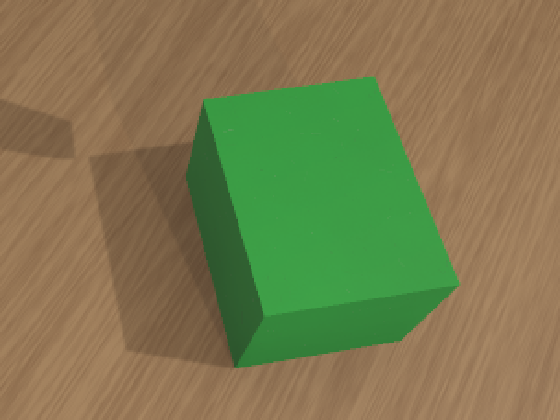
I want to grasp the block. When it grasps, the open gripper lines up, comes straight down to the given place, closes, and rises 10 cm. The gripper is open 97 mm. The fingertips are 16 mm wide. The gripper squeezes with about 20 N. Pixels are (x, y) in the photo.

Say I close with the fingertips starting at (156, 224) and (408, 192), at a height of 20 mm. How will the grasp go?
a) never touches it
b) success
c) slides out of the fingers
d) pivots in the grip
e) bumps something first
b
